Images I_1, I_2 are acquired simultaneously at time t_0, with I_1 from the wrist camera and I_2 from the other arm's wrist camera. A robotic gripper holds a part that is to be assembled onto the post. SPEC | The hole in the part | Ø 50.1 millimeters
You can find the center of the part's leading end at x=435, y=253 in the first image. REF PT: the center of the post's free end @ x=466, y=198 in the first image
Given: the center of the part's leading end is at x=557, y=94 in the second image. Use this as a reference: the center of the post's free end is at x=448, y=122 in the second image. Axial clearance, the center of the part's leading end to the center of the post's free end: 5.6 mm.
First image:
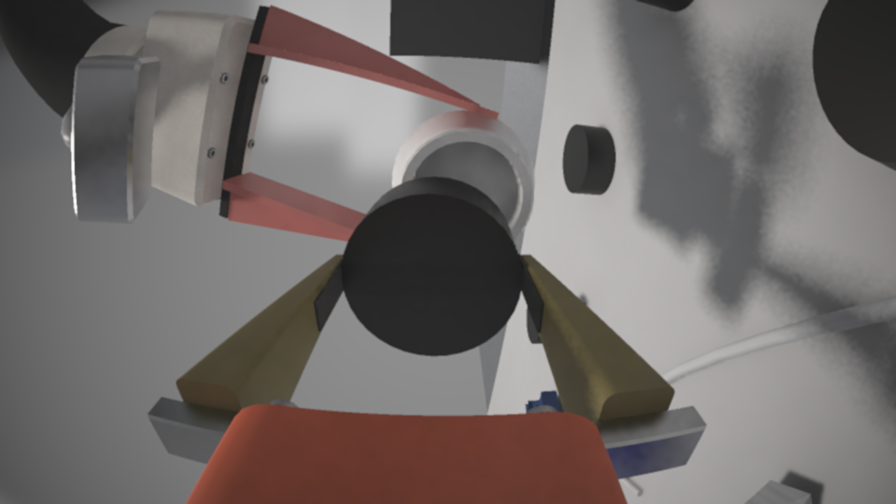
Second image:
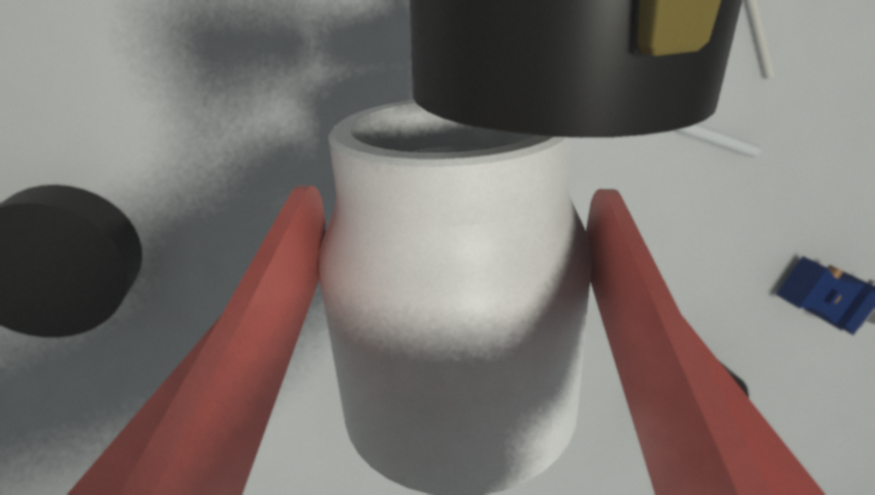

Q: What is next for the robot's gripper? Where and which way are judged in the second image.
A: Swing the part's tail end 2 degrees left, pivoting on its leading end. Move the part 21 mm left and 3 mm away from the camera. Then push it straight on.
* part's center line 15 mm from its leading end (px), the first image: x=432, y=272
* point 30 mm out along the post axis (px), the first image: x=470, y=223
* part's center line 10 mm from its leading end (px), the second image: x=562, y=38
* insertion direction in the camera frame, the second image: [0.05, 0.89, 0.46]
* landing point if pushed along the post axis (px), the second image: x=555, y=123
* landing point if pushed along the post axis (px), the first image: x=436, y=247
